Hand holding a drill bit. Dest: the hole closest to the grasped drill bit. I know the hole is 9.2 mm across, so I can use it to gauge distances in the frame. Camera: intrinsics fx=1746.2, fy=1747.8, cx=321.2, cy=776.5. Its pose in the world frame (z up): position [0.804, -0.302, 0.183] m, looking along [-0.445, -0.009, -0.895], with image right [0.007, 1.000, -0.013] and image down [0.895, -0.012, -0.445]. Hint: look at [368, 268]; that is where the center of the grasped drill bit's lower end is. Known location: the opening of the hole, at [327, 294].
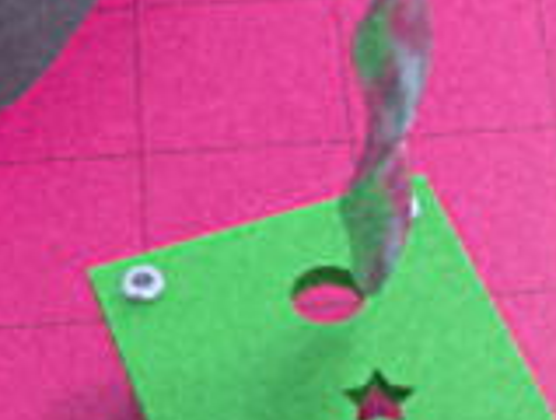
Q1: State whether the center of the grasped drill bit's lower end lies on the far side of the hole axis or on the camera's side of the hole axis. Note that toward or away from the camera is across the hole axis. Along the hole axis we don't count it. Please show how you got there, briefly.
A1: Lower end at [368, 268], hole at [327, 294]
Gap along the axis ≈ 7.2 mm
Pushed straight in, it lands at [367, 310]
Its miss has a component of 16.6 px towards the camera
Scale that way ≈ 6.4 px/mm
Offset = 16.6 / 6.4 = 2.6 mm
Final answer: Camera's side

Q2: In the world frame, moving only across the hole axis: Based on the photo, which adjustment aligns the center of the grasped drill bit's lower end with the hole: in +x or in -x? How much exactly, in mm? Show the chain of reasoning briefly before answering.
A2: Move right ≈ -4.8 mm, along [0.01, 1.00, 0.00]
Move away from the camera ≈ 2.6 mm, along [-1.00, 0.01, 0.00]
x: -4.8 × 0.01 + 2.6 × -1.0 = -2.6 mm
Final answer: -x, 2.6 mm

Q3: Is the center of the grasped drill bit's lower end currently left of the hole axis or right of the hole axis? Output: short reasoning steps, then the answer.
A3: Lower end at [368, 268], hole at [327, 294]
Gap along the axis ≈ 7.2 mm
Pushed straight in, it lands at [367, 310]
Its miss has a component of 39.7 px right
Scale that way ≈ 8.26 px/mm
Offset = 39.7 / 8.26 = 4.8 mm
Final answer: Right

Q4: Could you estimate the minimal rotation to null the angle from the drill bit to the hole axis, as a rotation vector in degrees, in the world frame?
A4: [4, 1, 0]

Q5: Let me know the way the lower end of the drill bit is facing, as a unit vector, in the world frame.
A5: [0.01, -0.06, -1.00]

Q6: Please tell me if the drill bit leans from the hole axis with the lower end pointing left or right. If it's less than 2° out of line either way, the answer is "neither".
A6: Left

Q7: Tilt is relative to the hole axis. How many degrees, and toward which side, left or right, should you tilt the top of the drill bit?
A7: 4 degrees, left

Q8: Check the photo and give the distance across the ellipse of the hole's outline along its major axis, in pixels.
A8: 76 px

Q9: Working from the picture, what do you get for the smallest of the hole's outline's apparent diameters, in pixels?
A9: 58 px

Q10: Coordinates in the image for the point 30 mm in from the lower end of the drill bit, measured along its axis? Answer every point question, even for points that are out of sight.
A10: [389, 58]

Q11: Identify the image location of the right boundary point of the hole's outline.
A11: [365, 294]

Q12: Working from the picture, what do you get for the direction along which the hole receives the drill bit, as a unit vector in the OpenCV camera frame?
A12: [0.01, 0.45, 0.90]

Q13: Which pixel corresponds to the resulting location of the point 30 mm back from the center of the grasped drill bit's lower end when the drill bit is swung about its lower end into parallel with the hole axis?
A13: [371, 60]

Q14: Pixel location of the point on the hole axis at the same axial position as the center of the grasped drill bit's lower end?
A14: [327, 252]
